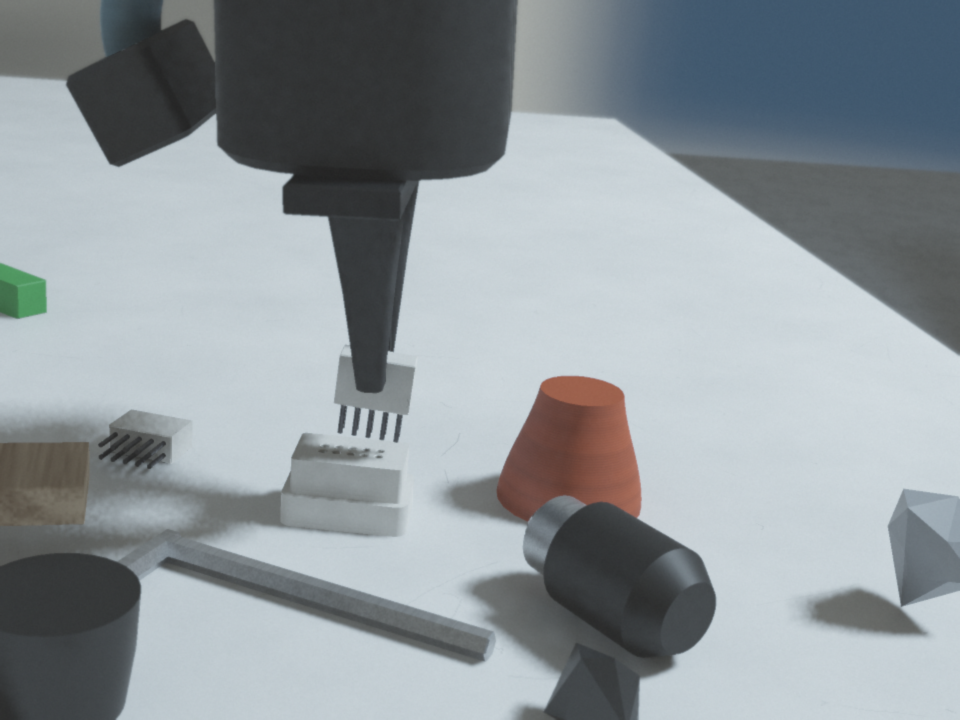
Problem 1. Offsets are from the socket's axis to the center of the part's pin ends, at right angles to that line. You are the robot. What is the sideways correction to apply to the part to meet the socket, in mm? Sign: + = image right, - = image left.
-4 mm

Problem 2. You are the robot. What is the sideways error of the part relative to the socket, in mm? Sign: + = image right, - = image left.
+4 mm

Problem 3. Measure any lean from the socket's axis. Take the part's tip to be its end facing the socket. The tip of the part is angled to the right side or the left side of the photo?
It is angled to the left side.

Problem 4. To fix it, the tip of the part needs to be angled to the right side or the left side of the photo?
It needs to be angled to the right side.
